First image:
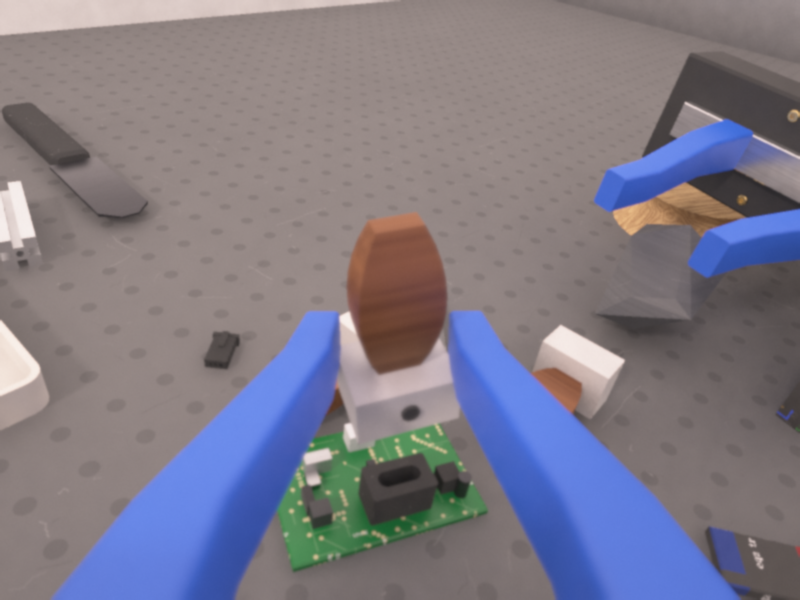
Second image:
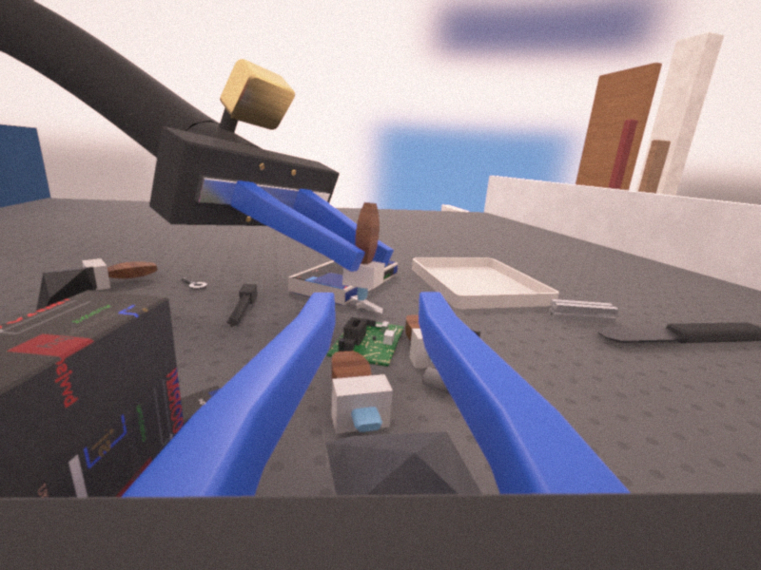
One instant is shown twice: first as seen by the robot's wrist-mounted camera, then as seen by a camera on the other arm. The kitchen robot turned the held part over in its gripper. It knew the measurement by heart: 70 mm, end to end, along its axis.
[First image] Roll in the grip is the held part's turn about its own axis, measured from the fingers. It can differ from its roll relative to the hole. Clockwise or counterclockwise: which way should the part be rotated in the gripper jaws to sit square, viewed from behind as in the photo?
Clockwise
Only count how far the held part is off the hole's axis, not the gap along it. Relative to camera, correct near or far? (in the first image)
Near
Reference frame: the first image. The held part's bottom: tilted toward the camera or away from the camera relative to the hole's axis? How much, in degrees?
Away, 3°
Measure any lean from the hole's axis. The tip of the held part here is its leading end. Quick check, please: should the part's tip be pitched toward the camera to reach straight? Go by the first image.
Yes
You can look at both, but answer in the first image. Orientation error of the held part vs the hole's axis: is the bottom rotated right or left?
Right
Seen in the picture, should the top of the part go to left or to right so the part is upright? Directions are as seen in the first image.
right
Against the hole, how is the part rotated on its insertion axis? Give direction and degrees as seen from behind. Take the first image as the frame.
Clockwise 3°
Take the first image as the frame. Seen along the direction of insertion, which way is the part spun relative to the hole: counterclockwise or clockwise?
It's spun clockwise.
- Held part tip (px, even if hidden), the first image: [396, 427]
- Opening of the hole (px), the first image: [399, 475]
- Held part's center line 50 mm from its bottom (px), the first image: [396, 294]
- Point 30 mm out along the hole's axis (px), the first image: [412, 409]
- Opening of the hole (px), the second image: [355, 323]
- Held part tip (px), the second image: [362, 299]
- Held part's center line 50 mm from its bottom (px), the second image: [367, 231]
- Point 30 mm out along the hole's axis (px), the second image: [357, 285]
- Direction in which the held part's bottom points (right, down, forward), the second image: [-0.09, 0.98, 0.20]
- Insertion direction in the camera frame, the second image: [-0.06, 0.95, 0.31]
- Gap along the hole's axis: 19.3 mm
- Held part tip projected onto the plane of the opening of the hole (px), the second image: [360, 322]
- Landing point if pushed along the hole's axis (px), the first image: [389, 468]
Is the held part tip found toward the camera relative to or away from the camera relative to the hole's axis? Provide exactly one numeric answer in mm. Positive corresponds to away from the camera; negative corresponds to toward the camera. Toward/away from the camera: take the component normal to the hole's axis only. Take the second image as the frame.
1.1
